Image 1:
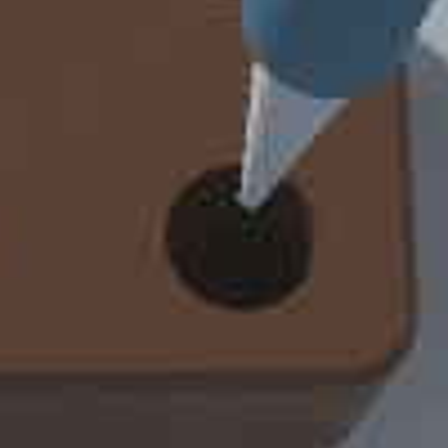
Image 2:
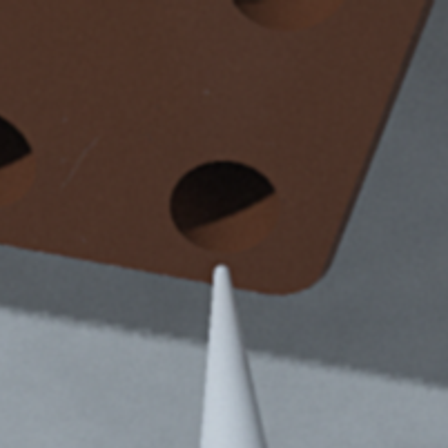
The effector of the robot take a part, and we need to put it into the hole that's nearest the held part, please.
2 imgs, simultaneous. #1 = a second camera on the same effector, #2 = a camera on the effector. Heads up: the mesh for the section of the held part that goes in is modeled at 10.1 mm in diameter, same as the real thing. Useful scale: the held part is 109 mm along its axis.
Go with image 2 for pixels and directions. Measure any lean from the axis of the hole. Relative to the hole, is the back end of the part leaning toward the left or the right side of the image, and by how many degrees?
Toward the right side, 4.4 degrees
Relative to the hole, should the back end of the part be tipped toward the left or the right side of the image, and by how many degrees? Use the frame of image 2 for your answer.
Toward the left side, 4.4 degrees
